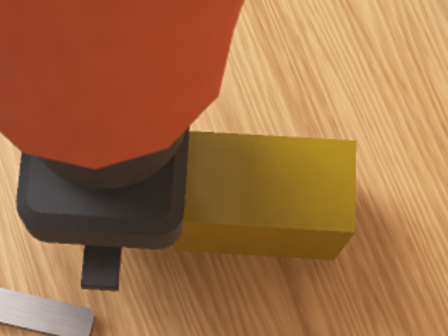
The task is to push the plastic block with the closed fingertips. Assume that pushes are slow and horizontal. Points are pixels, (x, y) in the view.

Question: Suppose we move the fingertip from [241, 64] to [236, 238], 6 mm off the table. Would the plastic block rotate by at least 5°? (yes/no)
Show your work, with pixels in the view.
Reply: In the view, it goes mostly down.
The center of mass is at [260, 198]. Projected to the push's height, it's at [257, 209].
The push's line passes left of the center of mass.
Pushing down, left of the center of mass, turns it counterclockwise.
Answer: yes
